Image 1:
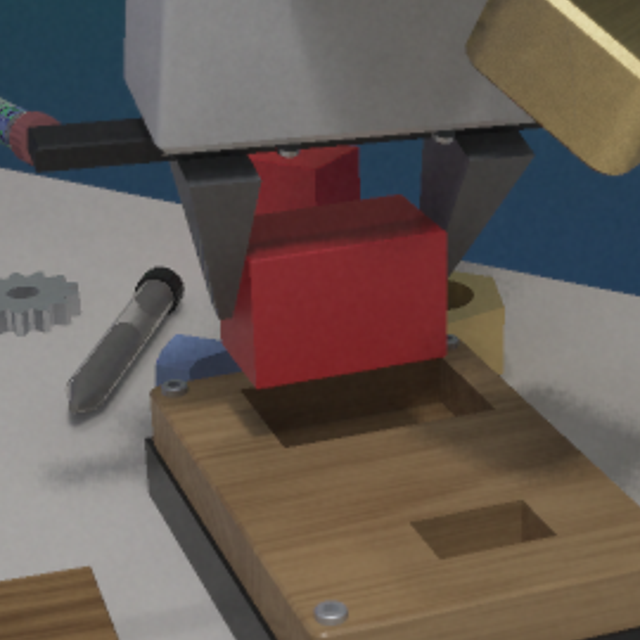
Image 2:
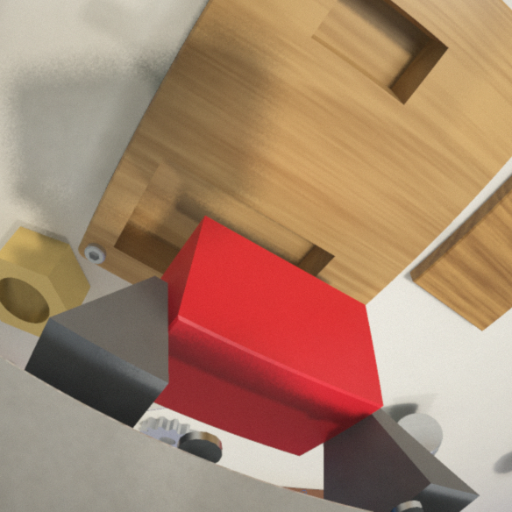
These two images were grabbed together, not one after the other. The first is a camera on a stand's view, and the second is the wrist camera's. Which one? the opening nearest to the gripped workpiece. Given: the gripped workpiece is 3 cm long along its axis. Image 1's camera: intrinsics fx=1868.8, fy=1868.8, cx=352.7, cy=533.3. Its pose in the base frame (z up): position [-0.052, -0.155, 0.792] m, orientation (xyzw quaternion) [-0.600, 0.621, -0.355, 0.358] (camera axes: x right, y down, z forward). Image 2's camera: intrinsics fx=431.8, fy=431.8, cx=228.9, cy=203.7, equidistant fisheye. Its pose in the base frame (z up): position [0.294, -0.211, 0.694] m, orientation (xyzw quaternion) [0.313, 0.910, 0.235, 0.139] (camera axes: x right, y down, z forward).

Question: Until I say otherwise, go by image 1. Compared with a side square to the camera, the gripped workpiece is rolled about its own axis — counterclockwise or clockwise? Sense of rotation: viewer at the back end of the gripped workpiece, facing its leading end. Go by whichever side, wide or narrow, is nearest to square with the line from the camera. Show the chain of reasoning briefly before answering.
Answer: Across its leading end, its midline runs from (240, 366) to (422, 335)
Square to the camera, that would run from (236, 353) to (429, 348)
So it's rolled about 19° counterclockwise
=> counterclockwise

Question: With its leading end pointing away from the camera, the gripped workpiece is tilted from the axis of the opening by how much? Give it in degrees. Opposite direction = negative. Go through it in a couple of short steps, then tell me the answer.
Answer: If it were straight, the gripped workpiece would be seen about 66° from end-on
It's seen about 66° from end-on
Its back end leans 66 - 66 = 0°
=> 0

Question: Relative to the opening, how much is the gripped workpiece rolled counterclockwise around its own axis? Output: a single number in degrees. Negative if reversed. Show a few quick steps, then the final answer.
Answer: Across its leading end, its midline runs from (240, 366) to (422, 335)
Matched to the opening, that would run from (240, 367) to (422, 335)
So it's rolled about 0°
=> 0

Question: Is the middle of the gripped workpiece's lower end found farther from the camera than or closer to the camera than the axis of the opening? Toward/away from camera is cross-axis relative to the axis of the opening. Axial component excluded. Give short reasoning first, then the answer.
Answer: Image 1: leading end at (332, 351), opening at (366, 399)
Image 2: leading end at (258, 298), opening at (220, 252)
Let g be the gap along the axis, d the offset away from image 1's camera, and s the offset to the right in image 1
s ≈ -7.5 mm
In image 1 it looks 11.1 mm out along the axis: 0.9 g + 0.43 d = 11.1
In image 2 it looks 11.1 mm across the axis (right is positive): -0.66 d - 0.75 s = 11.1
Solving: g = 16.3 mm, d = -8.3 mm
=> closer
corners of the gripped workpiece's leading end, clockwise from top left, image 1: (223, 345), (401, 315), (443, 357), (257, 389)
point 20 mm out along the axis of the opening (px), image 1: (364, 321)
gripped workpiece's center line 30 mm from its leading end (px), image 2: (250, 403)
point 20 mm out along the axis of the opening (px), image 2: (210, 303)
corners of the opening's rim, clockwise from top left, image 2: (164, 156), (335, 256), (265, 326), (113, 247)
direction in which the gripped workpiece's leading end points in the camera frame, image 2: [0.10, -0.51, 0.85]
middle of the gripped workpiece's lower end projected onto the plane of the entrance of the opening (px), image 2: (262, 256)
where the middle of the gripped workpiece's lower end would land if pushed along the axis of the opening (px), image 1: (334, 415)

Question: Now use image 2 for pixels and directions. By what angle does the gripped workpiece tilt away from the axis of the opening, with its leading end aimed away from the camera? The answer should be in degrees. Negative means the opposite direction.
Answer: 0
